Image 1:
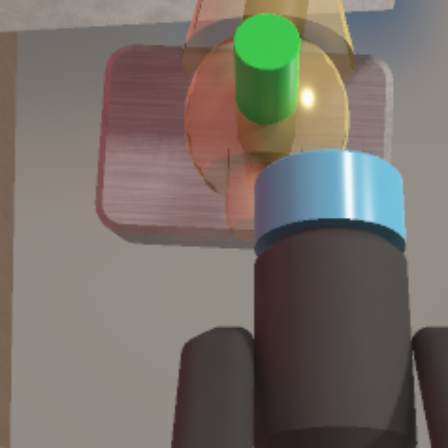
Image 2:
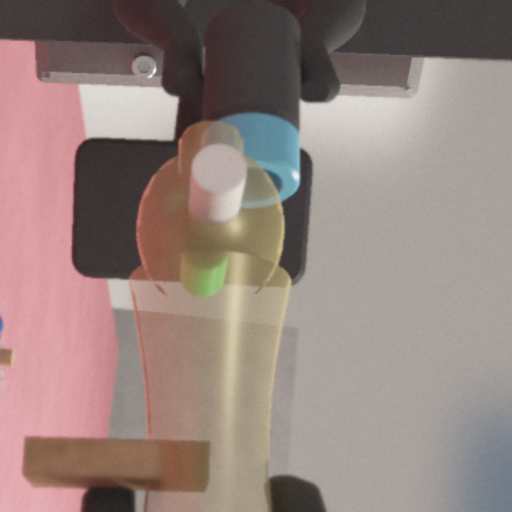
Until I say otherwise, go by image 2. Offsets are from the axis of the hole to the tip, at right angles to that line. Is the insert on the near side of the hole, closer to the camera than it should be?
Yes

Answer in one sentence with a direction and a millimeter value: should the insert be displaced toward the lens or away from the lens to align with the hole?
It should be displaced 11.3 mm away from the lens.

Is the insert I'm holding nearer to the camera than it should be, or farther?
It's nearer than it should be.

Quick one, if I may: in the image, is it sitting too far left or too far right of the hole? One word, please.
left

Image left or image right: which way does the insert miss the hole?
Image left
